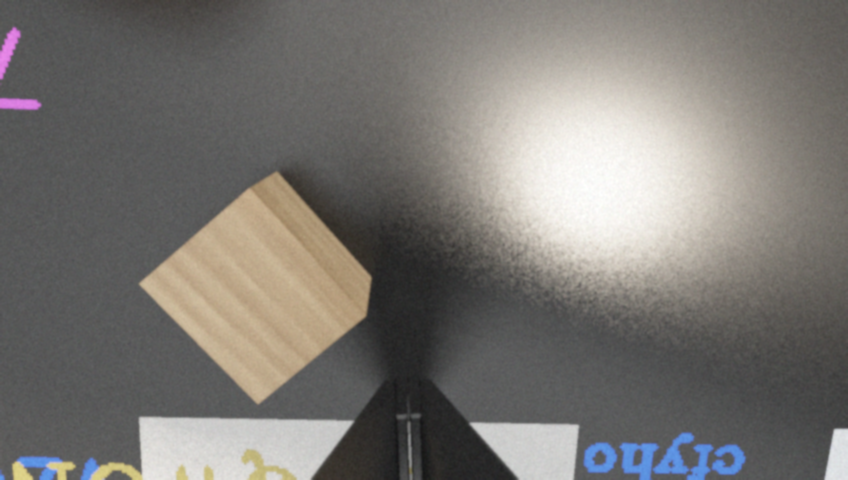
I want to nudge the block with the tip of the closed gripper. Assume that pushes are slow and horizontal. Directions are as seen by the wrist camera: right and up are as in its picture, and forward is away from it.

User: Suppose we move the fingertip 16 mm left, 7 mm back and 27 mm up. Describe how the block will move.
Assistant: It slides, and turns counterclockwise by about 25° (seen from above).
